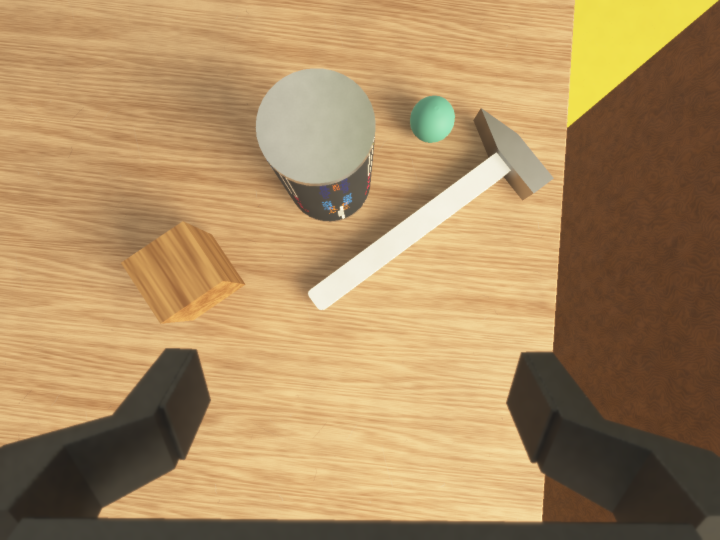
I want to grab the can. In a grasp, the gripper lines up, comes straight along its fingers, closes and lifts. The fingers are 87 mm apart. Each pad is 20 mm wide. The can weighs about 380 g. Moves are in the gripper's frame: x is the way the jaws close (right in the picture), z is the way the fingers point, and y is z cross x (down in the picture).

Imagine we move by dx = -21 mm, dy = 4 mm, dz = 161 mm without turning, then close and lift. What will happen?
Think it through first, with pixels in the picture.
Open fingertips: (263, 197) and (394, 199)
Their height above the table: 90 mm
Way in: clear.
The fingers overlap it by 8 mm from their tips.
They meet a corner or a slope.
That's too steep for friction to hold.
Answer: It slips out as the fingers close.

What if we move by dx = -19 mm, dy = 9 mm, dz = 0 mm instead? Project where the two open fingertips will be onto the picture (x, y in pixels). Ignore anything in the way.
(147, 396) and (443, 398)

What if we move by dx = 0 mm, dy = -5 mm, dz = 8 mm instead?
(211, 343) and (506, 345)

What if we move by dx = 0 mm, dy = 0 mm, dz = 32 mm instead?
(237, 307) and (480, 310)

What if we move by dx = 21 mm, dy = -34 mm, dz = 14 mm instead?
(277, 245) and (601, 248)

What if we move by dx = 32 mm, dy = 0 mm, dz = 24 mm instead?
(326, 323) and (584, 326)

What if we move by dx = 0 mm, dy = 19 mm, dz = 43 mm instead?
(252, 330) and (465, 332)
